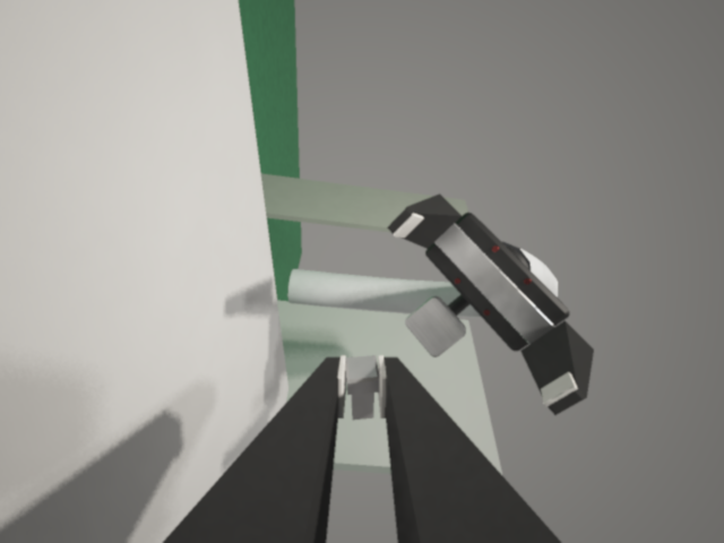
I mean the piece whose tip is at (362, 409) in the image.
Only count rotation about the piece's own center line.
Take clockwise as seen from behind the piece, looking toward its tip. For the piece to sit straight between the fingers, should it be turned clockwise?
Yes

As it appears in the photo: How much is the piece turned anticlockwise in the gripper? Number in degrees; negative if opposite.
6

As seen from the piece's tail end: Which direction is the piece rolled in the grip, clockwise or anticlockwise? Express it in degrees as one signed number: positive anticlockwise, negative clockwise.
6
